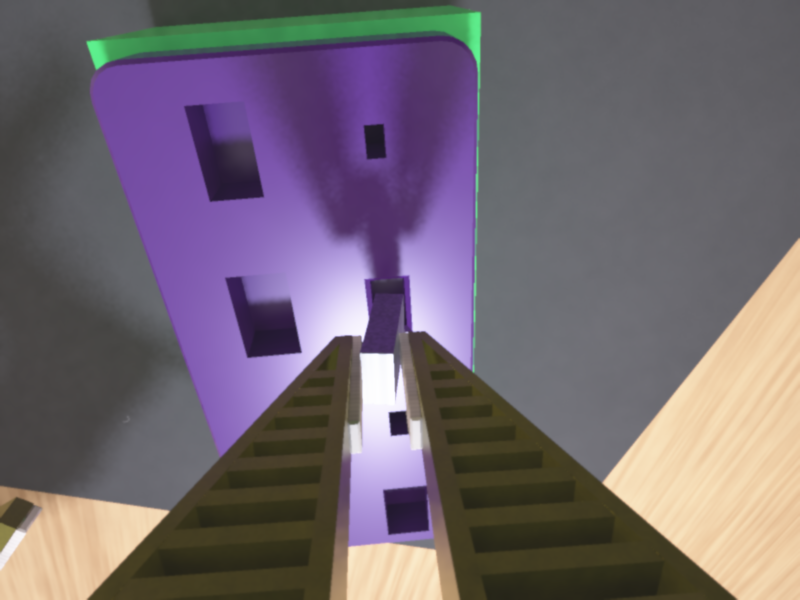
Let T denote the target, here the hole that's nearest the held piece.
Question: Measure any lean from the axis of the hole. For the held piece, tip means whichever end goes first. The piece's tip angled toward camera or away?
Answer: away

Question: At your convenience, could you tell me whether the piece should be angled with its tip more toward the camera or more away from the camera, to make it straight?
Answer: Toward

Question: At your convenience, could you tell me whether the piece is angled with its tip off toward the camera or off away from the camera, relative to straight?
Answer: Away

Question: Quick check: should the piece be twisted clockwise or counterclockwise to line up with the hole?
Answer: counterclockwise

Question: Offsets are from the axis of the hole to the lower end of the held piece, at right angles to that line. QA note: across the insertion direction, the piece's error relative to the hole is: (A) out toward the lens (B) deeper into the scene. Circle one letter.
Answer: A

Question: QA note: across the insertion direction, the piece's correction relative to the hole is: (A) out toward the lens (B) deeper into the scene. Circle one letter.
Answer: B

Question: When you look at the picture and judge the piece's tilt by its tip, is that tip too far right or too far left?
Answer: The tip is too far right.

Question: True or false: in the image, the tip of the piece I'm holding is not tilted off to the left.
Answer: True

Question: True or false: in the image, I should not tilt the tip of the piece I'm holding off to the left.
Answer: False
